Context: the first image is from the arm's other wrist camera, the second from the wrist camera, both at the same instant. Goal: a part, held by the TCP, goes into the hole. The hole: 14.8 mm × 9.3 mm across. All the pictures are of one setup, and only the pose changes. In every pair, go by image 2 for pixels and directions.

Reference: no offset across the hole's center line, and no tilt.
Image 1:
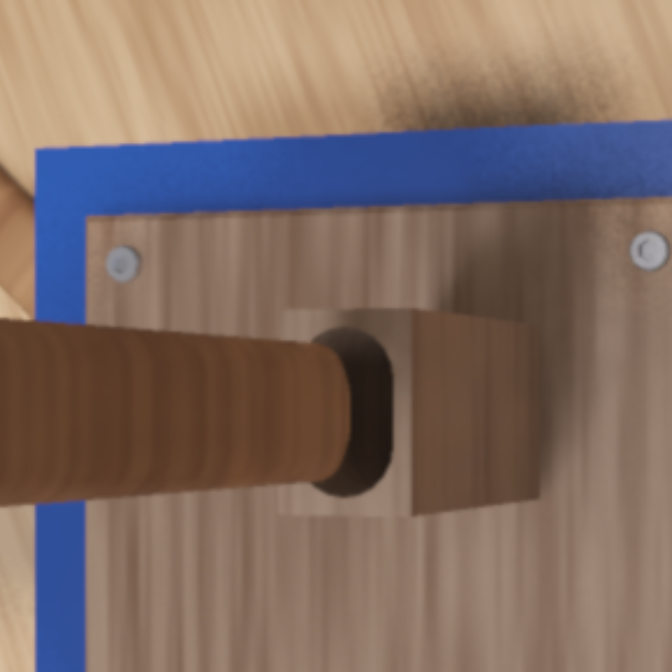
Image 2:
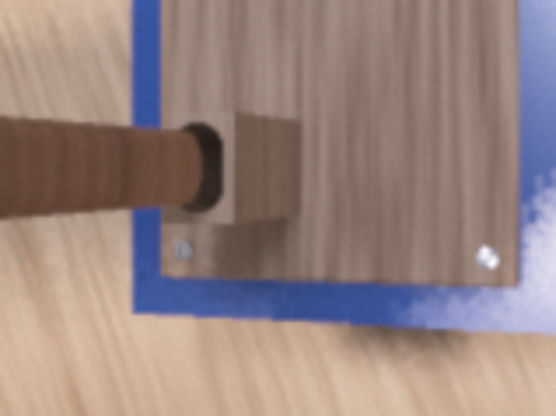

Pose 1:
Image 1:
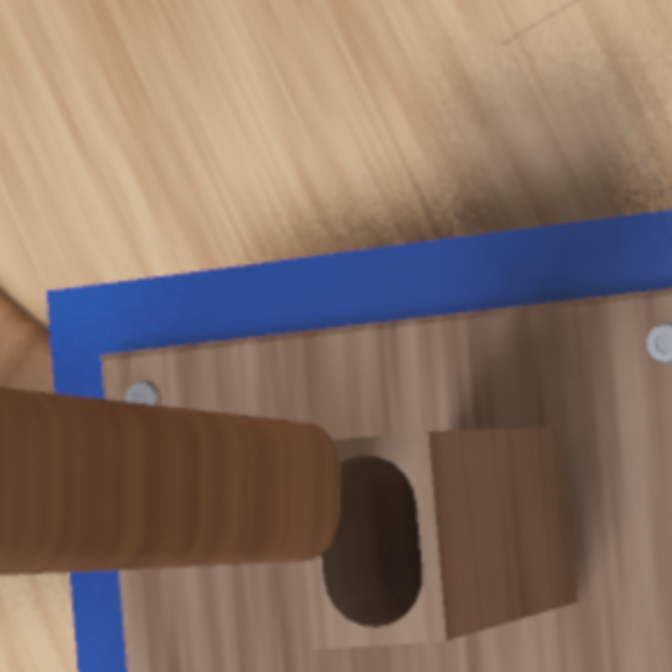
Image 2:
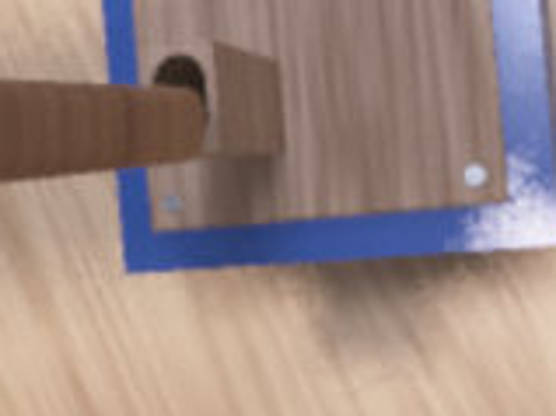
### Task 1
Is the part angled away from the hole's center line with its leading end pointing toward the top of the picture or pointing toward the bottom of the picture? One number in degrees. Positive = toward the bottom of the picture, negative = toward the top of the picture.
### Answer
-3
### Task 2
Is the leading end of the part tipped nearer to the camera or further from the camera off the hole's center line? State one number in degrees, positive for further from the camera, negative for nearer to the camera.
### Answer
-1
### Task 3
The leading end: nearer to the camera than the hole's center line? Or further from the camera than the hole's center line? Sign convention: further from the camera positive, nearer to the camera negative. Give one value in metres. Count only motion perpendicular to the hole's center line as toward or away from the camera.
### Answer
-0.004
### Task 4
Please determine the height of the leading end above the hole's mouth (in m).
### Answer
0.003 m

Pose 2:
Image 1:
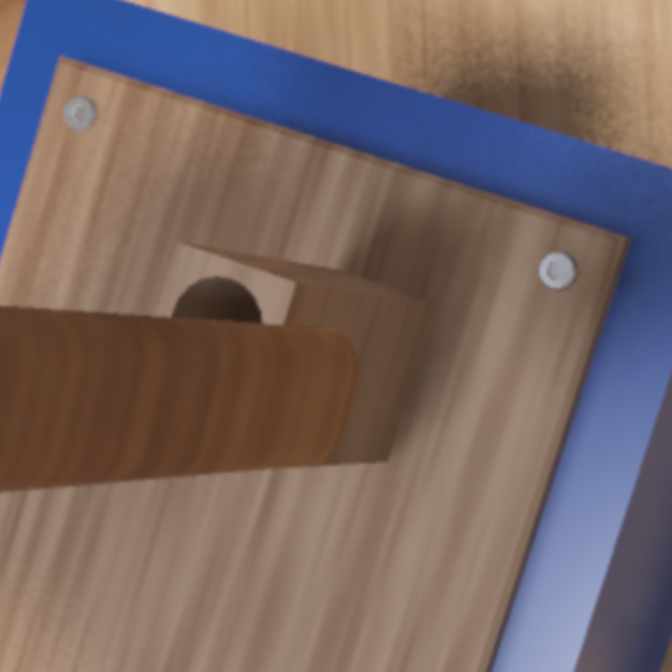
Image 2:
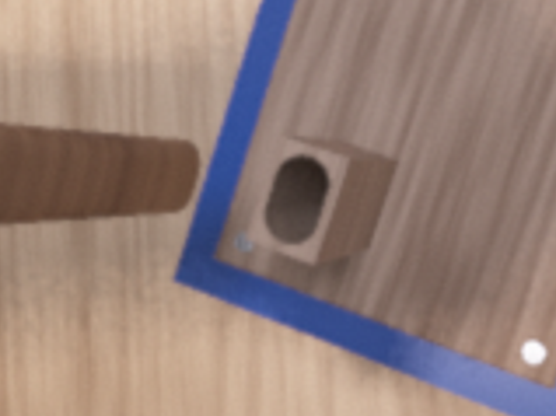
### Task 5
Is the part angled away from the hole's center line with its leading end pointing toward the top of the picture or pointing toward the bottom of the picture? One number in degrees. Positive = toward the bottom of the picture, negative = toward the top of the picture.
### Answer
1
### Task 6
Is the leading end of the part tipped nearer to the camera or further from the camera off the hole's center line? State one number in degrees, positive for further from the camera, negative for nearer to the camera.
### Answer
0
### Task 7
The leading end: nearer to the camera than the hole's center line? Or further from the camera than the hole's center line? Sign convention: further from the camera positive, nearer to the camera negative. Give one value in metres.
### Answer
0.015
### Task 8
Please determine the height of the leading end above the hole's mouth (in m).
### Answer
0.008 m

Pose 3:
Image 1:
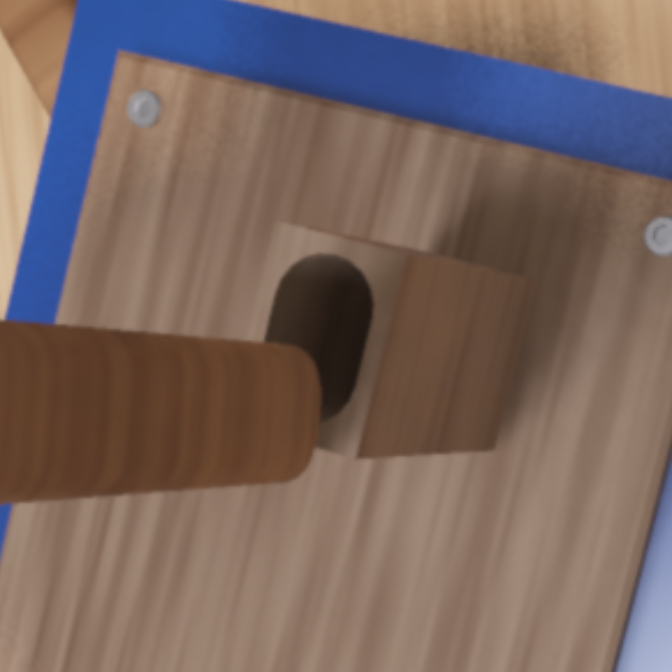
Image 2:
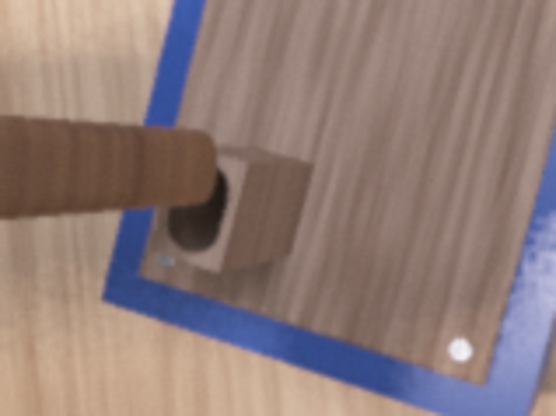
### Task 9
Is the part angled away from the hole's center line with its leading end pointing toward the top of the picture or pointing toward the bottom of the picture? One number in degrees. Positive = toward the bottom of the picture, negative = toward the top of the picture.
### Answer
0
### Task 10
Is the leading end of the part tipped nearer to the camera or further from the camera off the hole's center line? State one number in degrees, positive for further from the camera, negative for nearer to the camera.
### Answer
-1
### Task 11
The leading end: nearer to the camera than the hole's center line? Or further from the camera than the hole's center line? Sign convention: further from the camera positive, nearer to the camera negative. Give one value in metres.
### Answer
-0.002
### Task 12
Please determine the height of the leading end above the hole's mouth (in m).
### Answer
0.000 m

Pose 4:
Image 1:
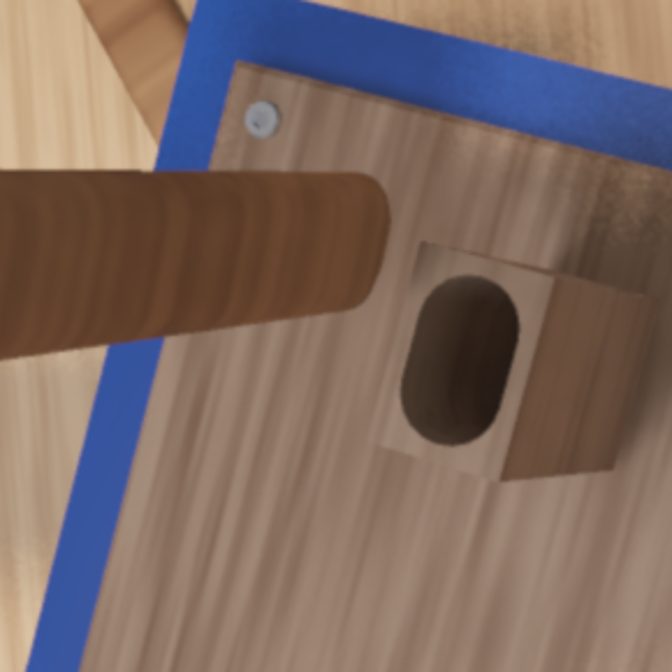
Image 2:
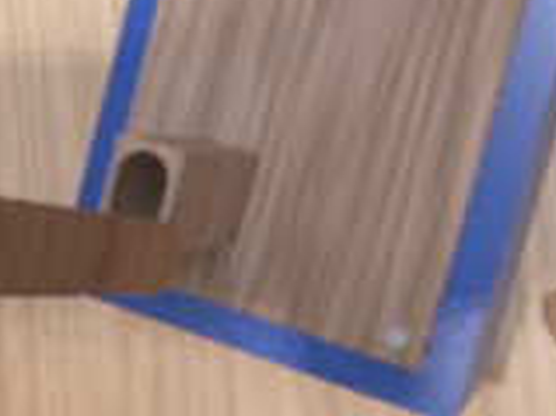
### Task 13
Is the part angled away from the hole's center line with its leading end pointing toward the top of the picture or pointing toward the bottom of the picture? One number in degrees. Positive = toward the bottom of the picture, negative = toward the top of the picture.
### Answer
6
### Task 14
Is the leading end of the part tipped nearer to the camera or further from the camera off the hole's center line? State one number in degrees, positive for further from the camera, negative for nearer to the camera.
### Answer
3
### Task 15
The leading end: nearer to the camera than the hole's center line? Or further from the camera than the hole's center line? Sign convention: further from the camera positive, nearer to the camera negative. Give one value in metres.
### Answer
-0.005
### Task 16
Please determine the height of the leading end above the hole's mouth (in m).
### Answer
0.004 m
